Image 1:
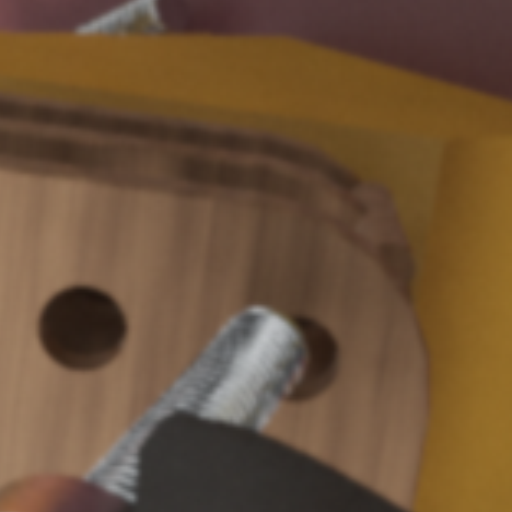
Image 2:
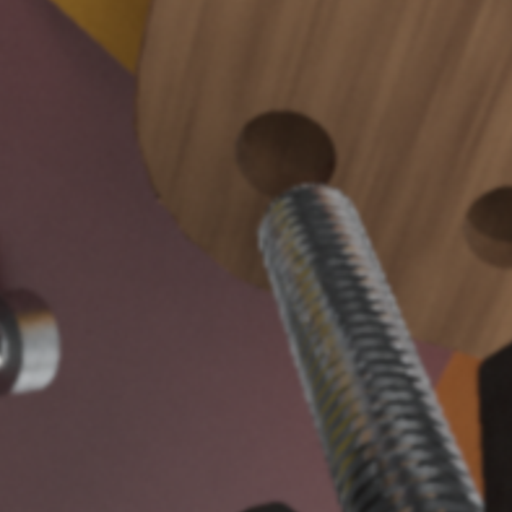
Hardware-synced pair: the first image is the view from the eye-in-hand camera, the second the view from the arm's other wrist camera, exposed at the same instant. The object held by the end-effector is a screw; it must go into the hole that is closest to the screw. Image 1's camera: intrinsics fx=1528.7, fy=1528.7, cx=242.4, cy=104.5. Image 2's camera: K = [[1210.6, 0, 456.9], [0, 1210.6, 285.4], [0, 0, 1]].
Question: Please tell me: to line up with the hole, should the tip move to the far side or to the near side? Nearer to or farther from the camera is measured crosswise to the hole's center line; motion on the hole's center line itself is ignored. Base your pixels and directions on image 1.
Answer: far side
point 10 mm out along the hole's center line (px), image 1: (297, 399)
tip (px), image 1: (265, 348)
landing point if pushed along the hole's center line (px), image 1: (265, 329)
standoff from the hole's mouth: 5.2 mm
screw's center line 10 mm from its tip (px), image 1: (229, 392)
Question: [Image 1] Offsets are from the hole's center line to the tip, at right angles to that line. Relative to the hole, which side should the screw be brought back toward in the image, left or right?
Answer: Right
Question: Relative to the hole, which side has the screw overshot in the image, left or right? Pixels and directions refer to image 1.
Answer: Left
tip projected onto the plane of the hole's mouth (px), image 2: (314, 192)
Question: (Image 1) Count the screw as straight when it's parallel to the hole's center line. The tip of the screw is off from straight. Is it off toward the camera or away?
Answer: toward
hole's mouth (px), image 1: (295, 359)
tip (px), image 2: (307, 225)
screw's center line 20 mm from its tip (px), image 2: (364, 380)
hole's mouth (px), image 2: (285, 156)
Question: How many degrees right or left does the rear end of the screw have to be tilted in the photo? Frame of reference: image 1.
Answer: 17° right.
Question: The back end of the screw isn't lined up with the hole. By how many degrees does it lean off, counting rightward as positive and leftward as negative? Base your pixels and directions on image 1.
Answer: -17°
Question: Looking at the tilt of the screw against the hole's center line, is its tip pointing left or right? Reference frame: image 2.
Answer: left
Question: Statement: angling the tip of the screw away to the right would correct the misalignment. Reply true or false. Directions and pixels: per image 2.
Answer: true
